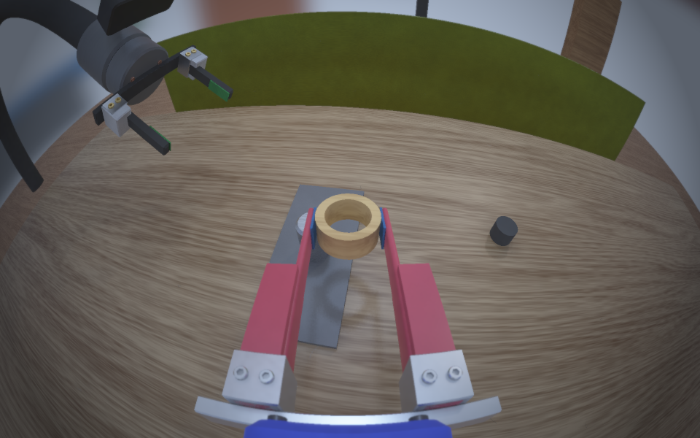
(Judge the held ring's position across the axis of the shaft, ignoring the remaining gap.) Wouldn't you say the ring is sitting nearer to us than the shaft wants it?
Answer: Yes
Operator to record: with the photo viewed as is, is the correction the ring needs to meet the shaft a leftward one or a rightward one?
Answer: Leftward
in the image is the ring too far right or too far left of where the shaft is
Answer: too far right
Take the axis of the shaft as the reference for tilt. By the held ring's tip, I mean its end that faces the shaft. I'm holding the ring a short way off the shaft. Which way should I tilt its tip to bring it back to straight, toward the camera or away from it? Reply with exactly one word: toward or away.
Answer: away
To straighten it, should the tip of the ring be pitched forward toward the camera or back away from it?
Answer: The tip should be pitched back away from the camera.
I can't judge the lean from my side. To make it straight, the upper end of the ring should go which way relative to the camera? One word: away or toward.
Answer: toward
